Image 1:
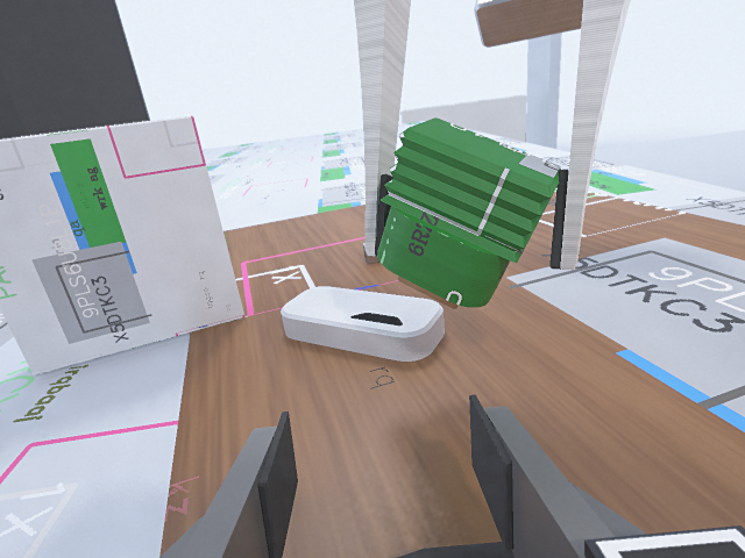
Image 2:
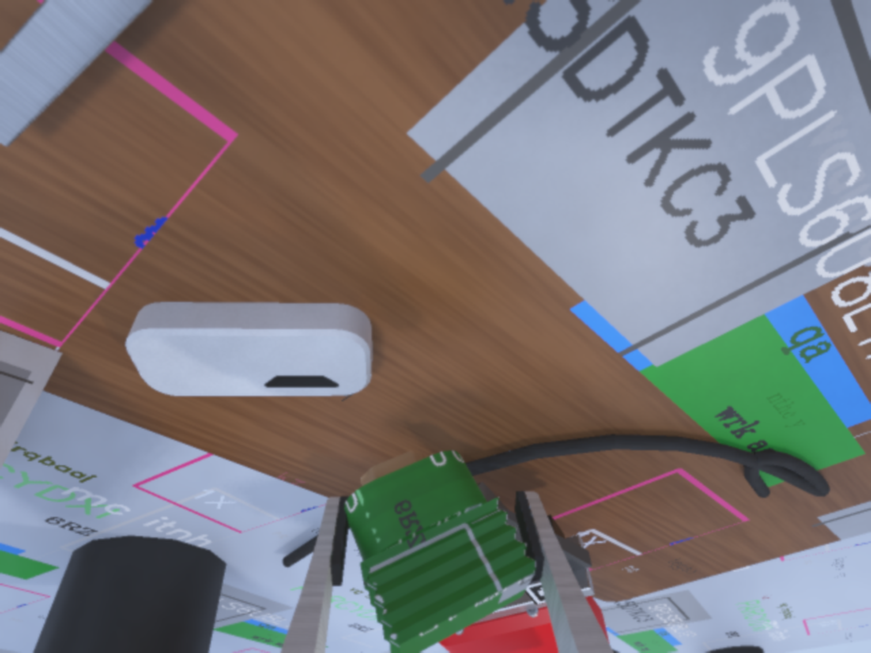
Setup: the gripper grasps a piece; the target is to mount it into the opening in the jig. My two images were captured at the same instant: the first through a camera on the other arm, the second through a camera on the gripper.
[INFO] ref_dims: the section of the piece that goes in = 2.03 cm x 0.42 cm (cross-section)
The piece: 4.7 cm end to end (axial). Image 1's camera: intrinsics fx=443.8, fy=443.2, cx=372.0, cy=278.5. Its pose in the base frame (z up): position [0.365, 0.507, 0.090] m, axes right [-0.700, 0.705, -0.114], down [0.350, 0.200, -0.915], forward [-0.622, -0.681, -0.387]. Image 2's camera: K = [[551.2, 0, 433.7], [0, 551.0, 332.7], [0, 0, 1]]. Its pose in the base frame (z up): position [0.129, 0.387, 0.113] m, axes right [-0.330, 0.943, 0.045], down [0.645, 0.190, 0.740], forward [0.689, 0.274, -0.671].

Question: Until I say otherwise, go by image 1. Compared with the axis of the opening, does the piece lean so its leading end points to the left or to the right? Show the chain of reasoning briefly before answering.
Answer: Leading end at (428, 292)
30 mm back along its center line: (462, 206)
If it were straight, that would be at (421, 196)
The difference has a component of 38.1 px to the right
At about 3.65 px/mm, that's 38.1 / 3.65 = 10.4 mm
Its rear end leans asin(10.4 / 30) = 20° that way, so its leading end points to the left
Answer: left
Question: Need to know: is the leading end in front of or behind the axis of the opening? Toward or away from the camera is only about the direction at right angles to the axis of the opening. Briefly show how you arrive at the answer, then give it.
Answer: Image 1: leading end at (428, 292), opening at (378, 318)
Image 2: leading end at (391, 462), opening at (301, 381)
Let g be the gap along the axis, d the offset away from image 1's camera, and s the offset to the right in image 1
s ≈ 17.8 mm
In image 1 it looks 6.1 mm out along the axis: 0.88 g + 0.47 d - 0.03 s = 6.1
In image 2 it looks 20.3 mm out along the axis: 0.8 g - 0.46 d - 0.38 s = 20.3
Solving: g = 20.2 mm, d = -23.7 mm
Answer: in front
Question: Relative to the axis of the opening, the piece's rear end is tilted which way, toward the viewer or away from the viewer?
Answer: toward
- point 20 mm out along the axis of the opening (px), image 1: (372, 269)
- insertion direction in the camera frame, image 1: [0.11, 0.91, 0.39]
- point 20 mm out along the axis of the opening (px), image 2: (292, 439)
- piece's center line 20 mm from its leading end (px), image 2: (420, 522)
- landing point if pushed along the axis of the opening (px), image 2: (391, 405)
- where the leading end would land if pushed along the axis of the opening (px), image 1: (432, 347)
